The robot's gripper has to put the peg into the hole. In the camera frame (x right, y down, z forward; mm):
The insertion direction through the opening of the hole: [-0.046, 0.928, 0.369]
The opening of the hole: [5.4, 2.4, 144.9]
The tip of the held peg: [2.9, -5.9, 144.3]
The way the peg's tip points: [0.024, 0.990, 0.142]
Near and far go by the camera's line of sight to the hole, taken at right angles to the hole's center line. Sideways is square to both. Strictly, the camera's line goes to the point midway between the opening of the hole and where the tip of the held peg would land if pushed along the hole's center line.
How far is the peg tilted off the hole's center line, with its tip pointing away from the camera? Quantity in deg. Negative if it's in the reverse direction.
-13.4
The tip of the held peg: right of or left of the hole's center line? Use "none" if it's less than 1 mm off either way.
left
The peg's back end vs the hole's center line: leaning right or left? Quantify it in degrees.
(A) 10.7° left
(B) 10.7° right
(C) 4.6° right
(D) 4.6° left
D
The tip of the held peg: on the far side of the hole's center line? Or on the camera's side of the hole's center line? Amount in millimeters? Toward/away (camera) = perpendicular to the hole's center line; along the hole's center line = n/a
2.3 mm to the far side
